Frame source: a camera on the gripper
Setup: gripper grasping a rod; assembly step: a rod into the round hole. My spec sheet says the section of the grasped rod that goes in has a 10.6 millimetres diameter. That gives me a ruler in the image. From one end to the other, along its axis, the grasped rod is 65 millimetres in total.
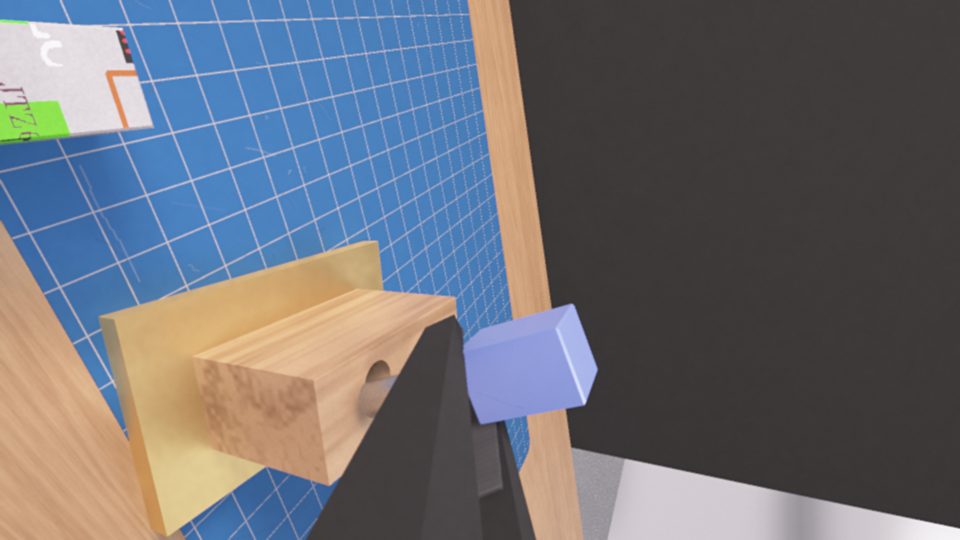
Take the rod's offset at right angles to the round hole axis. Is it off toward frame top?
No
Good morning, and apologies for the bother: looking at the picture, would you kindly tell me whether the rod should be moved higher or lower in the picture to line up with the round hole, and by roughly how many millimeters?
Higher, by 6 mm
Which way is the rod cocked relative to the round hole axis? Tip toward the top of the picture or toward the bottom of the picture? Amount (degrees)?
Down, 19°
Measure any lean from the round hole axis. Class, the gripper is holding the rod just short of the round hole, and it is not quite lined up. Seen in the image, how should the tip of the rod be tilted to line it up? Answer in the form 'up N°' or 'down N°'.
up 19°
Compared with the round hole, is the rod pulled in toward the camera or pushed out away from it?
Pulled in
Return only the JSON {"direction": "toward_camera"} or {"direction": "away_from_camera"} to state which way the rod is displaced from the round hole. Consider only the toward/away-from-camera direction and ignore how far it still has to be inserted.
{"direction": "toward_camera"}
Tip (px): (371, 399)
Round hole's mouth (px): (378, 381)
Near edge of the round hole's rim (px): (365, 378)
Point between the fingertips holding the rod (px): (463, 361)
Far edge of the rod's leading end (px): (383, 400)
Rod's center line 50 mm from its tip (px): (524, 363)
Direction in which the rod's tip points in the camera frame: [-0.86, 0.29, 0.42]
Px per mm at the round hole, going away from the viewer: 1.9
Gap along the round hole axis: 3 mm
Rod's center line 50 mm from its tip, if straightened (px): (531, 431)
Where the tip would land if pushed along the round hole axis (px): (363, 397)
